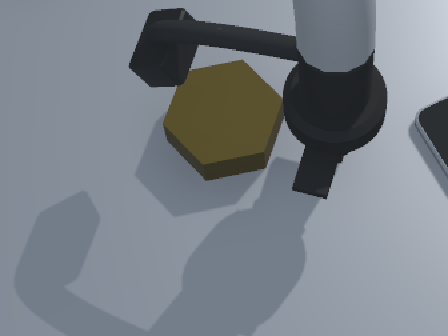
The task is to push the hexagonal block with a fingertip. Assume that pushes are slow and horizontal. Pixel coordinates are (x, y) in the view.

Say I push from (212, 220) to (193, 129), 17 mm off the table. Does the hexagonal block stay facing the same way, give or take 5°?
No
